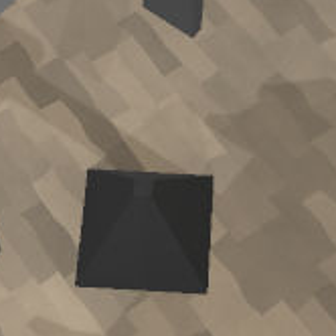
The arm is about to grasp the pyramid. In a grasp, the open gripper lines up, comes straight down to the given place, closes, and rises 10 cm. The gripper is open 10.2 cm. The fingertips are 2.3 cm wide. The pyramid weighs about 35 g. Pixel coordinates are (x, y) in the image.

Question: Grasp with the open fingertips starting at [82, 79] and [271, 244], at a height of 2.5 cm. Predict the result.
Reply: It slips out of the fingers as they lift.
